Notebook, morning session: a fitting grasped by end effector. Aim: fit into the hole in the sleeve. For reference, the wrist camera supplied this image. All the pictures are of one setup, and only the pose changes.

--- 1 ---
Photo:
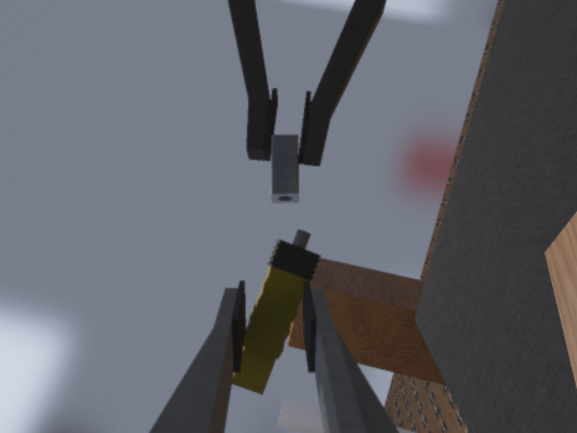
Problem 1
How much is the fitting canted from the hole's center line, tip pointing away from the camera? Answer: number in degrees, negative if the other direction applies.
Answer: -6
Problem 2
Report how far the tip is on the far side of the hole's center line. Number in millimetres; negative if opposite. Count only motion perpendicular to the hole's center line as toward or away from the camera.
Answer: 1.7
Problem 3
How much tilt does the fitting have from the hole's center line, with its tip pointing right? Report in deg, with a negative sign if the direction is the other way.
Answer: 21
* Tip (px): (304, 231)
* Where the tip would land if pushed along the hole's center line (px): (303, 199)
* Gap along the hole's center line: 12.8 mm

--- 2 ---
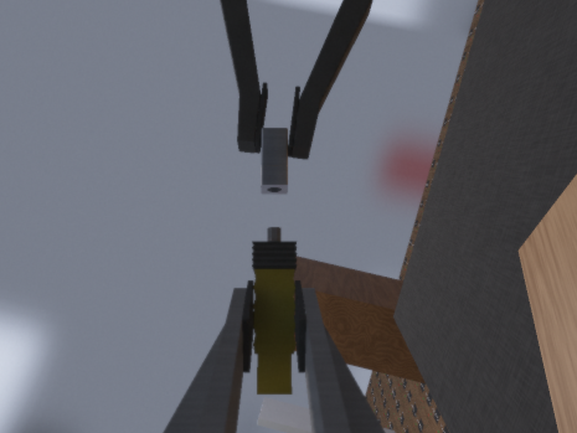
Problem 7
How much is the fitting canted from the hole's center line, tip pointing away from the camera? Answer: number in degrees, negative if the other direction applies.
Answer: 0
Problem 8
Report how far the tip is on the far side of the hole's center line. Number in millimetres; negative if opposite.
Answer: 0.0
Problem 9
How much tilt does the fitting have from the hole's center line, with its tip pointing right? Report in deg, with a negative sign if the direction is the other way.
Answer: 0
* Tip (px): (274, 228)
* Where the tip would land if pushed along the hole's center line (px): (274, 189)
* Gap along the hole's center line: 16.0 mm

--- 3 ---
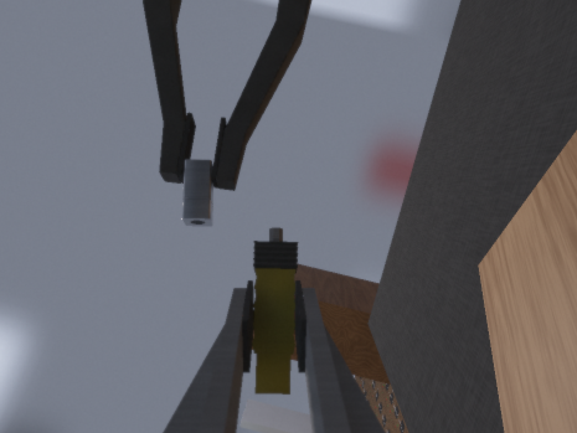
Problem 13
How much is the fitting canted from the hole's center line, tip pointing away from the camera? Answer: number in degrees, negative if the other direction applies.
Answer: 2
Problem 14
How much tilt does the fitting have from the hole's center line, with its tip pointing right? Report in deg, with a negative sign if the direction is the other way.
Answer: 1
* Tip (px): (276, 229)
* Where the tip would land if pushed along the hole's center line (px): (276, 223)
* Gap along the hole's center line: 2.2 mm

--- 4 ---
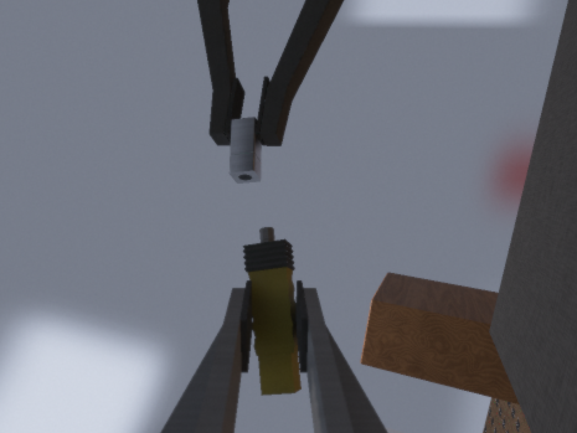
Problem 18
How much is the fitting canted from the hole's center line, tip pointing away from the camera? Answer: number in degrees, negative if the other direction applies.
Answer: -3
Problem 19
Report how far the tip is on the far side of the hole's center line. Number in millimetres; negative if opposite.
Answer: -2.6
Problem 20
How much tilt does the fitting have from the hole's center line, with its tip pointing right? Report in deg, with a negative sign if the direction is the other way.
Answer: -6
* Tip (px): (266, 228)
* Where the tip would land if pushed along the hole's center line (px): (267, 175)
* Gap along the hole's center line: 22.6 mm

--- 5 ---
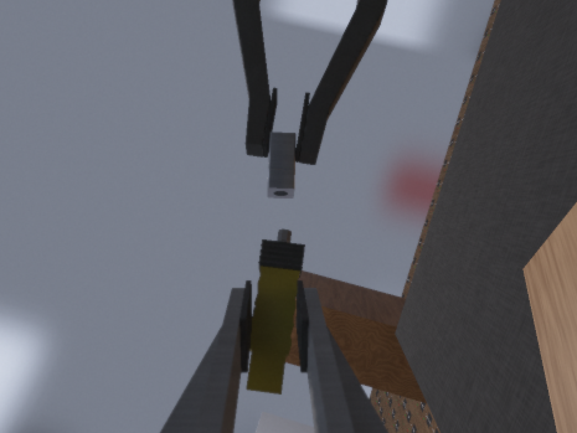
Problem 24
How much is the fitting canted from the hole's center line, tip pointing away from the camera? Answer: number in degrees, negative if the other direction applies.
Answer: 5
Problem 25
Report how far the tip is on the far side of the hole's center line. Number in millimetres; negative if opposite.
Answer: 3.7
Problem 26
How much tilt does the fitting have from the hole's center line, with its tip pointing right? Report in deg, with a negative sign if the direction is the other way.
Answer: 5
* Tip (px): (285, 231)
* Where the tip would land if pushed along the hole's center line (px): (286, 197)
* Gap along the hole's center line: 14.6 mm

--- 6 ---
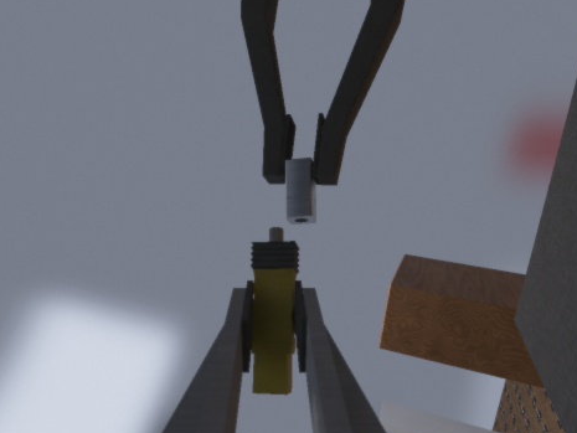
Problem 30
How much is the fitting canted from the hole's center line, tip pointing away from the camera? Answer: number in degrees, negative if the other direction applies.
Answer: 1
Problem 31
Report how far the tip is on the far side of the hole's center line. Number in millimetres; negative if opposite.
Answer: -1.3
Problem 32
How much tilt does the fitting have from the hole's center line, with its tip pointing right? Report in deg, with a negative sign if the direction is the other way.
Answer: 1
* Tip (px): (276, 228)
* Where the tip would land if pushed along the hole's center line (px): (276, 219)
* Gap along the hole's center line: 3.7 mm

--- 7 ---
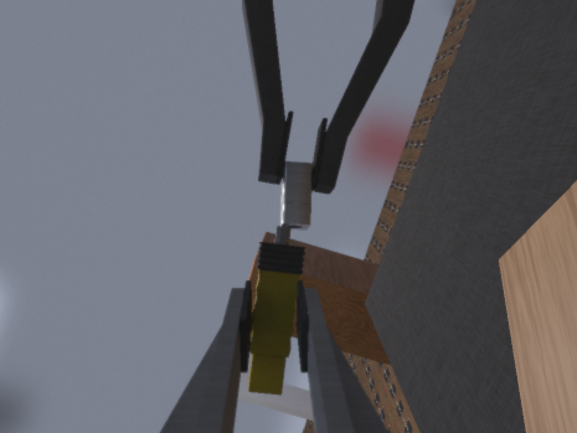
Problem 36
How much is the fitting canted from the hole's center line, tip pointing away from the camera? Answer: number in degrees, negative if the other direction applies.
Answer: -8
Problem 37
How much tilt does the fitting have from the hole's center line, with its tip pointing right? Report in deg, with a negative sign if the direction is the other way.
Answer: 5
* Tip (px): (283, 226)
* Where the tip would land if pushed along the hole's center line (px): (283, 225)
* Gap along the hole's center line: 0.6 mm

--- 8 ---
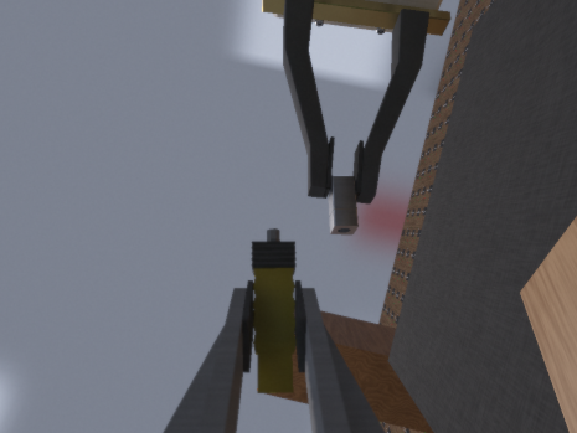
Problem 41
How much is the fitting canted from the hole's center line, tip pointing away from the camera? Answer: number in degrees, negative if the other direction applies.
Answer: 0
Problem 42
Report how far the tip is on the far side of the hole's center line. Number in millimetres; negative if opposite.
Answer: -18.7
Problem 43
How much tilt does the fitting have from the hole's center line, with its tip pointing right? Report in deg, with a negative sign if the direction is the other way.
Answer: 0
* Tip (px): (273, 230)
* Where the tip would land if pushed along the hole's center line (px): (273, 217)
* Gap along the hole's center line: 5.9 mm
